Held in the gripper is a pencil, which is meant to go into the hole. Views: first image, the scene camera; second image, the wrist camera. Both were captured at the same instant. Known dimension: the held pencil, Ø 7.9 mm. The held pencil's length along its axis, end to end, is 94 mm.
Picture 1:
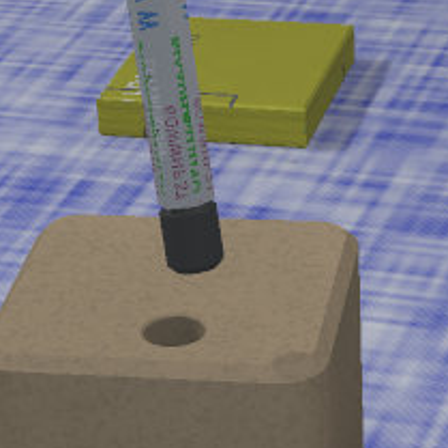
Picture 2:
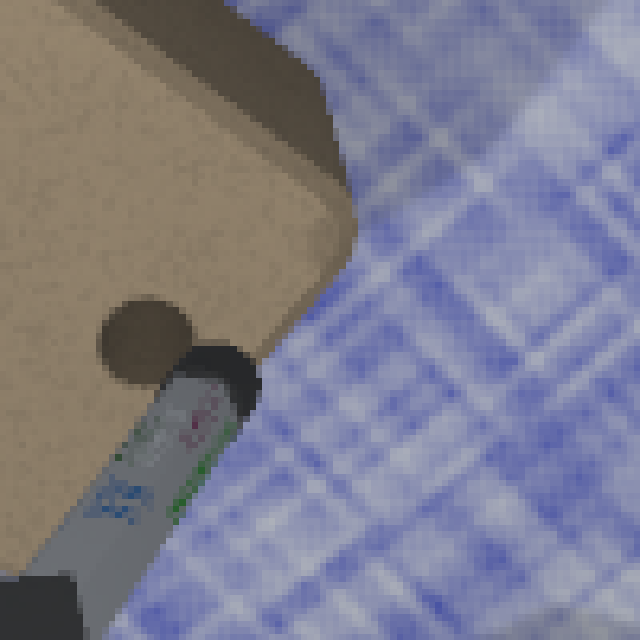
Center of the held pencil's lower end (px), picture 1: [196, 267]
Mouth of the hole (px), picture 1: [174, 329]
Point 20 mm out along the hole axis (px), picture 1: [164, 202]
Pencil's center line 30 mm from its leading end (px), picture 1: [163, 50]
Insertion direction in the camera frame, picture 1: [0.09, 0.86, 0.51]
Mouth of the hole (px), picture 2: [147, 344]
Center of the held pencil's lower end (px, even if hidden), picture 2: [219, 380]
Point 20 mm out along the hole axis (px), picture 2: [143, 423]
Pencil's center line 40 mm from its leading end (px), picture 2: [94, 558]
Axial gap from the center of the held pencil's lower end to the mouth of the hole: 12 mm
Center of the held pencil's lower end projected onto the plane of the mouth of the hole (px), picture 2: [217, 332]
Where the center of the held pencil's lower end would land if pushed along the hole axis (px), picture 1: [202, 346]
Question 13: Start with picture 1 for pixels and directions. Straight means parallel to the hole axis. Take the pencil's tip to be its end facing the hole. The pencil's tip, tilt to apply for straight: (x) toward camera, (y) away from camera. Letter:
y
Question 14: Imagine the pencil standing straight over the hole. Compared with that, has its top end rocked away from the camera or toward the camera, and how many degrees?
Away from the camera, 13 degrees.
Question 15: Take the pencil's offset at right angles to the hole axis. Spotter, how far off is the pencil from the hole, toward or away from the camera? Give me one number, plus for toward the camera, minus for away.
+5 mm
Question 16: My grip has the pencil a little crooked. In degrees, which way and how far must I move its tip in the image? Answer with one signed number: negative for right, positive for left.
5°
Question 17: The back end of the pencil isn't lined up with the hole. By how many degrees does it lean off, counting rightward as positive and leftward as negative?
-5°
